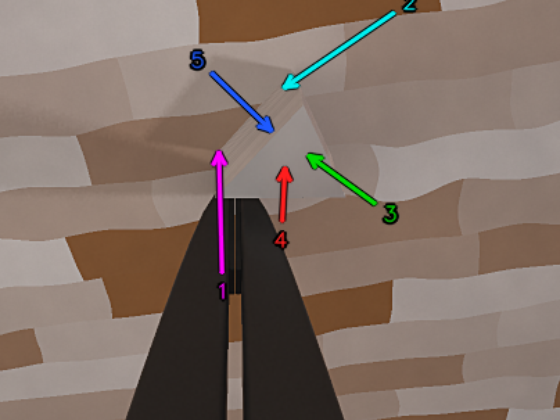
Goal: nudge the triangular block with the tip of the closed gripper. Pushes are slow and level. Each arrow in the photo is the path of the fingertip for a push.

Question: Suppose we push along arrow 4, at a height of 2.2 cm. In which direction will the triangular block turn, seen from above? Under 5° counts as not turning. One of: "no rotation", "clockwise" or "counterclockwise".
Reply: no rotation

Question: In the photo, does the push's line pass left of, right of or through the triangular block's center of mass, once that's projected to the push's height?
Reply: Through it

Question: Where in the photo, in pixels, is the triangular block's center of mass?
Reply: [283, 145]

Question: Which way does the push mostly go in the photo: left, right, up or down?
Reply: up

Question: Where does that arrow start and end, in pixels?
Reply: From [282, 220] to [285, 168]
